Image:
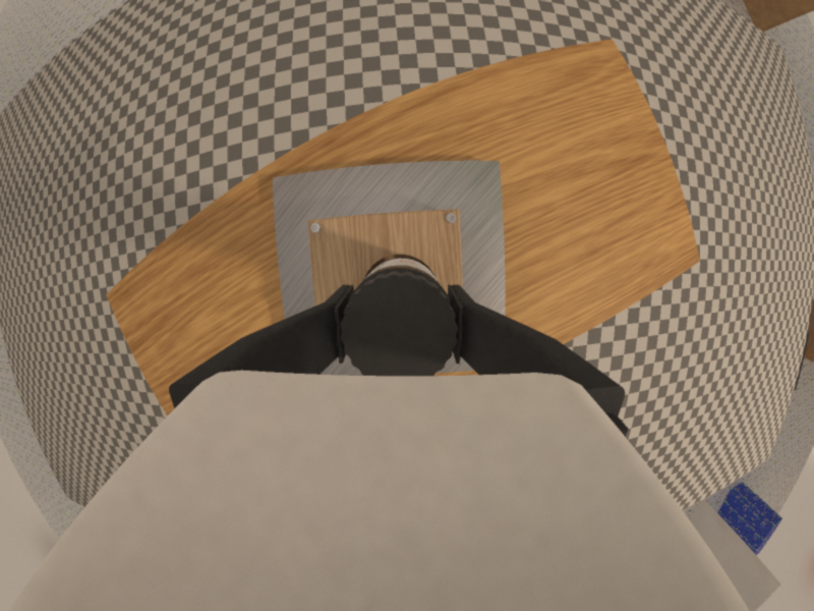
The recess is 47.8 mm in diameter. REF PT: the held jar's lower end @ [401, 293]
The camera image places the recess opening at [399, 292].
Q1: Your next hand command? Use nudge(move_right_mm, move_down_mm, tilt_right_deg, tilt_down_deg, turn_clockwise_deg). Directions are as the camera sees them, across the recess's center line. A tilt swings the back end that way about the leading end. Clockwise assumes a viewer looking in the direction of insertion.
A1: nudge(-1.2, 0.0, 0, 0, 0)
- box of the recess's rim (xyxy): [361, 254, 438, 329]
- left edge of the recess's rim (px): [361, 292]
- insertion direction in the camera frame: [0.00, -0.20, 0.98]
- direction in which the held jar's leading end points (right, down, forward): [0.00, -0.20, 0.98]
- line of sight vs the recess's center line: 9°
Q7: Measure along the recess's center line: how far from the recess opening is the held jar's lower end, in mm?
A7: Can't tell exactly when looking along the axis: probably 0 to 11 mm. A look from the side would settle it.
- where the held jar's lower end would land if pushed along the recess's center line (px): [401, 292]
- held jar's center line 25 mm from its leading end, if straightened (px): [400, 301]
